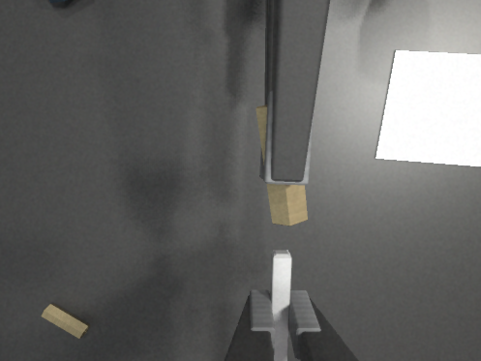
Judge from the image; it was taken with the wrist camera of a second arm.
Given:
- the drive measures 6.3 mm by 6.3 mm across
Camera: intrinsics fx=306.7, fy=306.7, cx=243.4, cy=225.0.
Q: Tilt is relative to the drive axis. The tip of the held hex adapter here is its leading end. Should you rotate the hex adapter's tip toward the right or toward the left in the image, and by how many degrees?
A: Toward the left, 8°
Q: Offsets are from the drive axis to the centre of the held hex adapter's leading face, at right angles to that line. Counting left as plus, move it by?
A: 2.3 mm
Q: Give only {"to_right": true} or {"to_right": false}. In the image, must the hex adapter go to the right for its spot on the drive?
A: {"to_right": false}
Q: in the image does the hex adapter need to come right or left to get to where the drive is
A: left
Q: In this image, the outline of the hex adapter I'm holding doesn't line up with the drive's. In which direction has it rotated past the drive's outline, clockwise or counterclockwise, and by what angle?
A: Counterclockwise, 23°.
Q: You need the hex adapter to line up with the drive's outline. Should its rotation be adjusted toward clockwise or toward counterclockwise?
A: It should be adjusted toward clockwise.
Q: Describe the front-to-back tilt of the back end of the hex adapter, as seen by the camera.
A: Leaning toward the camera
